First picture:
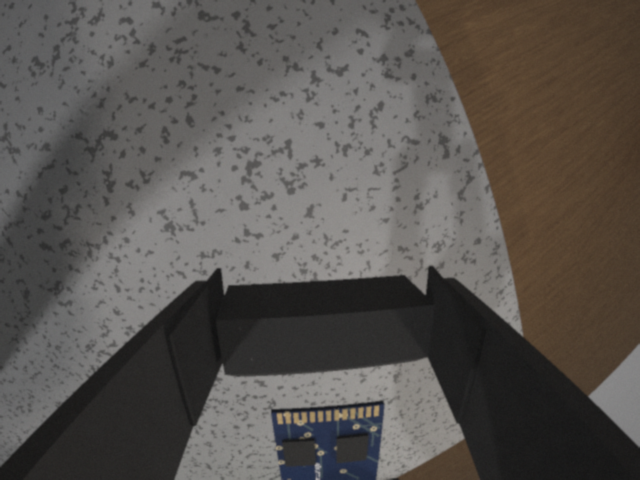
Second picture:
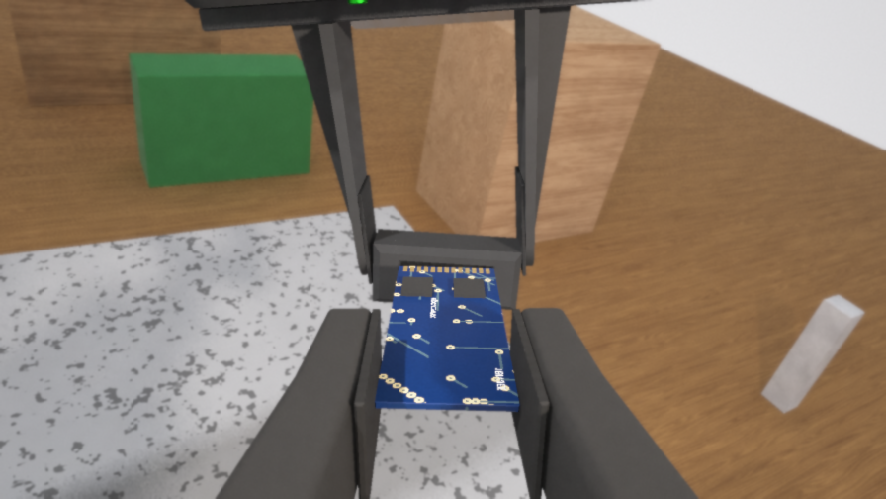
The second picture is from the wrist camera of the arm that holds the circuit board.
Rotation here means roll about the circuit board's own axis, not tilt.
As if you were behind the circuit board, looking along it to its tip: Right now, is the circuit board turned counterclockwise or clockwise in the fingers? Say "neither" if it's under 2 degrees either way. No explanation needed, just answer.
neither
